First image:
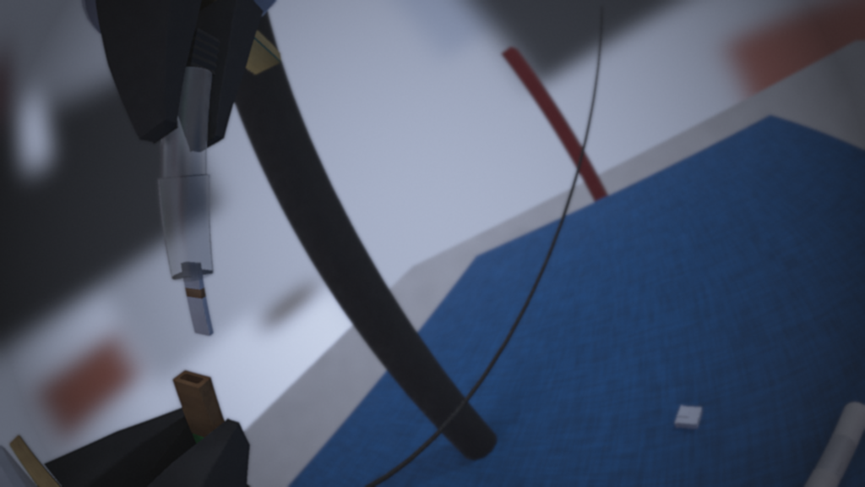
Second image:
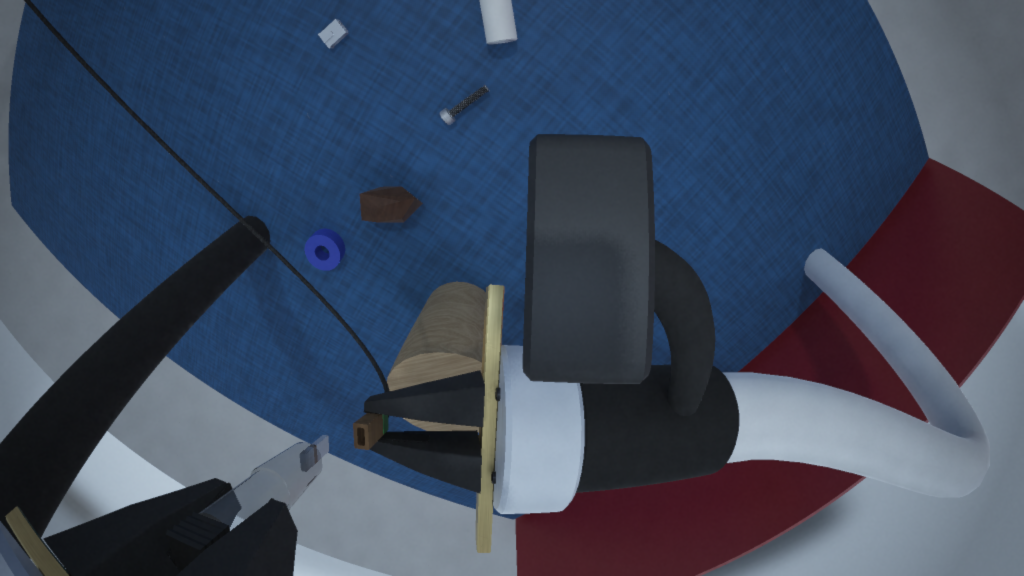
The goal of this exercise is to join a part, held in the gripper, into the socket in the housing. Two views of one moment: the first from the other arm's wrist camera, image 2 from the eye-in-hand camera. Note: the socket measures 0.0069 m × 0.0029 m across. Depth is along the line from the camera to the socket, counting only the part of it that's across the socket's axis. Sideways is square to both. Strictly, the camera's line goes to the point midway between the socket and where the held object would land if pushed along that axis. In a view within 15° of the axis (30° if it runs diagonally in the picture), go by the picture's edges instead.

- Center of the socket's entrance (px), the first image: (191, 378)
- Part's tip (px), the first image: (204, 333)
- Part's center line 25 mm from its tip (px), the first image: (187, 238)
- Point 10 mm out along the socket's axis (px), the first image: (181, 341)
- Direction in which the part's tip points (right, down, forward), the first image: [-0.02, 0.98, 0.20]
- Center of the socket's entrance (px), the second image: (361, 436)
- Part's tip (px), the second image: (326, 442)
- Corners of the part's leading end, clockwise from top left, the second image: (322, 434), (328, 435), (329, 451), (324, 450)
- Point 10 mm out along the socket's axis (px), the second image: (350, 446)
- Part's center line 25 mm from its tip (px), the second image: (294, 470)
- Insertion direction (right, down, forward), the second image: [-0.02, 0.05, 1.00]
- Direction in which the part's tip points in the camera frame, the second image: [-0.08, 0.05, 1.00]
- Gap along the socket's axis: 7.9 mm
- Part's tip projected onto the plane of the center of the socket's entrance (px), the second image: (335, 436)
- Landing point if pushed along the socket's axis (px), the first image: (210, 360)
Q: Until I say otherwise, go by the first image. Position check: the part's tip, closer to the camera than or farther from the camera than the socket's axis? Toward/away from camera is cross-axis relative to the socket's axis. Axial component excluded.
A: Farther
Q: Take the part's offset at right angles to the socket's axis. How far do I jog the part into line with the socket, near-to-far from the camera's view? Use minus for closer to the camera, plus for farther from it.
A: -8.0 mm
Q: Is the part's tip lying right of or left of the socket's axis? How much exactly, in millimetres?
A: 6.5 mm right
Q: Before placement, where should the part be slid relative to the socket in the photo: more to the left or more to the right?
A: It should be slid more to the left.
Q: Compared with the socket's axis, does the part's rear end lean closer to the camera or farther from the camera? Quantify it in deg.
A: 2 degrees closer
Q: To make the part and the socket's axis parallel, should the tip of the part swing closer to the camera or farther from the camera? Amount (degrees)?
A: 2 degrees closer
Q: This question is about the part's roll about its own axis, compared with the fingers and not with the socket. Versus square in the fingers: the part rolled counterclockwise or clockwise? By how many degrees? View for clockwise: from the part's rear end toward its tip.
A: 0 degrees
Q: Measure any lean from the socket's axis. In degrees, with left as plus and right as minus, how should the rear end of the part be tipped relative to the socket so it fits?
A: -2°
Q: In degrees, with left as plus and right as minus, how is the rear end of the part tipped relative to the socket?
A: +2°
